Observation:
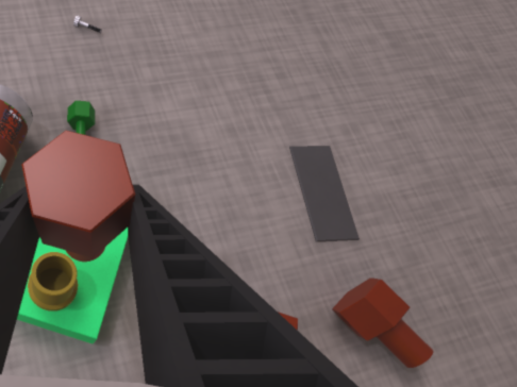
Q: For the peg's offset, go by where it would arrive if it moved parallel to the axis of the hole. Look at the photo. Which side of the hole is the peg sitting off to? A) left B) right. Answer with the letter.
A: B
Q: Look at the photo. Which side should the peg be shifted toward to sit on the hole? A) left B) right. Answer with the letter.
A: A
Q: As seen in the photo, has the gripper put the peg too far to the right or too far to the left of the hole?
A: It has put it too far to the right.
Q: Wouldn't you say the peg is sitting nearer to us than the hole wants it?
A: No
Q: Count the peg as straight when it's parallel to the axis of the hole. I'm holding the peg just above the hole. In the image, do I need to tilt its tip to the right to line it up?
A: No
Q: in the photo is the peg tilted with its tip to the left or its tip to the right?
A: right
